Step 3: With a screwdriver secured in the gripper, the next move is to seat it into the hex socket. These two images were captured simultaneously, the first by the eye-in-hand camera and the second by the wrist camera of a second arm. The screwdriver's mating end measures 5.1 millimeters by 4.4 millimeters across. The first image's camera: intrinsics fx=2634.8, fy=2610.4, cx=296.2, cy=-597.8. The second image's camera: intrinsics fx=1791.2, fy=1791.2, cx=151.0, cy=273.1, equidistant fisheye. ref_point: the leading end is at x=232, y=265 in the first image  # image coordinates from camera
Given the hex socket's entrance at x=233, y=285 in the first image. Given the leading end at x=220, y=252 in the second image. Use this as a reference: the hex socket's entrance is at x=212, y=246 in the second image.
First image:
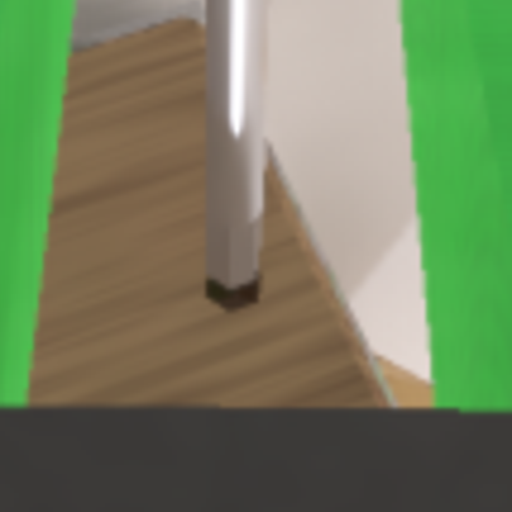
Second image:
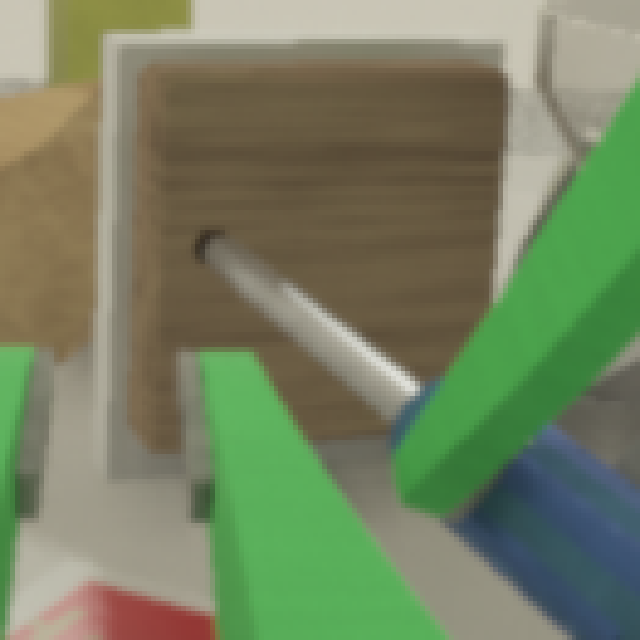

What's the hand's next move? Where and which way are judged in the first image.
It's lined up and straight, so push it straight in.
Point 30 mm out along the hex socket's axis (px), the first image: x=237, y=86
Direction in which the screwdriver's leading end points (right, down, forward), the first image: [-0.02, 0.76, 0.64]
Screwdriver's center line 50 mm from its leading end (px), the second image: x=368, y=372
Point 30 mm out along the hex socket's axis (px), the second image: x=291, y=310
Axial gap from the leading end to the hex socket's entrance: 3 mm
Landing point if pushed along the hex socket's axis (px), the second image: x=212, y=246
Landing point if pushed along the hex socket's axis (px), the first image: x=232, y=285
